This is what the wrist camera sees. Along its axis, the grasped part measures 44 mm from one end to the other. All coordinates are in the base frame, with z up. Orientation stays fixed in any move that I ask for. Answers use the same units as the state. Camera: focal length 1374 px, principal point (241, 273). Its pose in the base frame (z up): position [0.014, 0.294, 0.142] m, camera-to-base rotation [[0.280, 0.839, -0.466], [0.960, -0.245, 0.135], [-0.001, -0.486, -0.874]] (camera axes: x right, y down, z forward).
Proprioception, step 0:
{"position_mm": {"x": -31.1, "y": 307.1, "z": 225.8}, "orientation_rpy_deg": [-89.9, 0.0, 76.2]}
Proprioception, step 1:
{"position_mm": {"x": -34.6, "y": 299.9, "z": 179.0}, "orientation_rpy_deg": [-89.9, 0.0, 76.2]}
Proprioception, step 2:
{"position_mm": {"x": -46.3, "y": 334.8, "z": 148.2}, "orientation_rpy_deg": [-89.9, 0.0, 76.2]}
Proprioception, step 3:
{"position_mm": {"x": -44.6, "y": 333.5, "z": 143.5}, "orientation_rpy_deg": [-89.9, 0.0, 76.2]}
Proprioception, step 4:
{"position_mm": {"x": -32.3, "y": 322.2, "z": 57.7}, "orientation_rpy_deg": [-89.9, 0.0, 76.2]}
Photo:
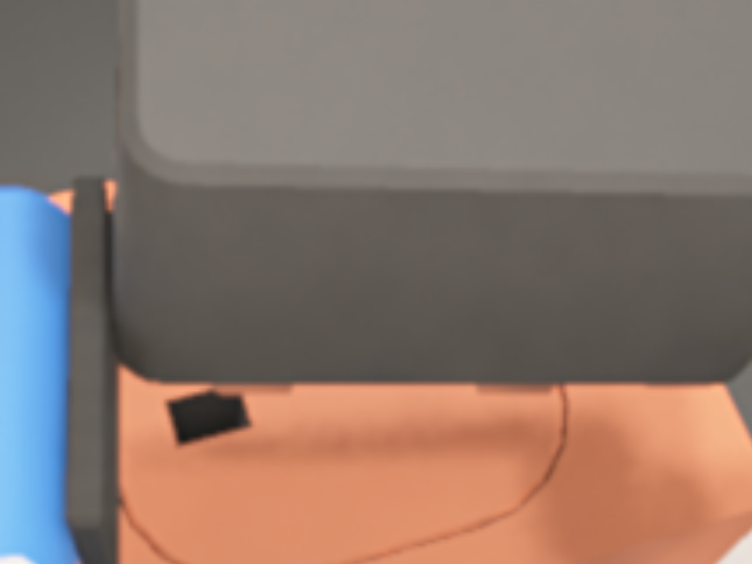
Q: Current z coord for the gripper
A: 57.7

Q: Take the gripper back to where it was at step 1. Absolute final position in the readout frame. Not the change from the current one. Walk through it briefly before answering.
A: Now at {"x": -32.3, "y": 322.2, "z": 57.7}
Move by {"x": -2.3, "y": -22.3, "z": 121.3}
x: -32.3 - 2.3 = -34.6
y: 322.2 - 22.3 = 299.9
z: 57.7 + 121.3 = 179.0
Answer: {"x": -34.6, "y": 299.9, "z": 179.0}

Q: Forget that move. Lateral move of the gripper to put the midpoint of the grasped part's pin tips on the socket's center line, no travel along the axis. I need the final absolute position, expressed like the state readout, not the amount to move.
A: {"x": -36.3, "y": 319.1, "z": 57.7}
